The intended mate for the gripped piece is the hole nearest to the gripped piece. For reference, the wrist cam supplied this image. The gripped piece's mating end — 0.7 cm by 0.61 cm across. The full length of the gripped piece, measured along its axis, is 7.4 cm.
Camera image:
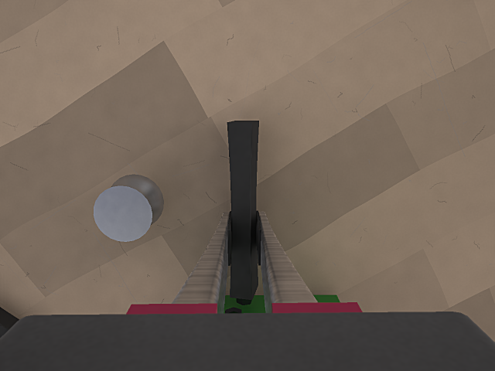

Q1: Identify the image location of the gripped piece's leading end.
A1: (244, 301)

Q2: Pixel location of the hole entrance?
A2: (233, 312)

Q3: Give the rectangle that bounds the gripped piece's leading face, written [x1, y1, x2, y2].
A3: [236, 297, 252, 305]

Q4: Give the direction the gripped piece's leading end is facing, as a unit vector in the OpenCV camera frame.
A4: [0.00, 0.97, 0.22]

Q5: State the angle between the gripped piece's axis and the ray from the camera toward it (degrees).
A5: 59.7

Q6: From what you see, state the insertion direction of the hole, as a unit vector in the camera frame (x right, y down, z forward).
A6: [0.00, 0.97, 0.23]

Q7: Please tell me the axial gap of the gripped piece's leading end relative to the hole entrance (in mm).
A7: 2

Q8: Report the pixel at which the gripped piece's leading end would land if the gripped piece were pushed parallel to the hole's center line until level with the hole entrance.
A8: (244, 305)

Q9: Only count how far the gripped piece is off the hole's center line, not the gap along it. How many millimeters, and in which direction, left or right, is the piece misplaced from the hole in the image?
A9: 5 mm, right

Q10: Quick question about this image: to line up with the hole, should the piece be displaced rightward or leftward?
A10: It should be displaced leftward.

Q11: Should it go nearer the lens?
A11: Yes

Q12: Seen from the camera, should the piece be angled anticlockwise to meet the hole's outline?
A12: Yes

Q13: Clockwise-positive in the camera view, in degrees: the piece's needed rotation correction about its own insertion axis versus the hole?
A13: -13.0°
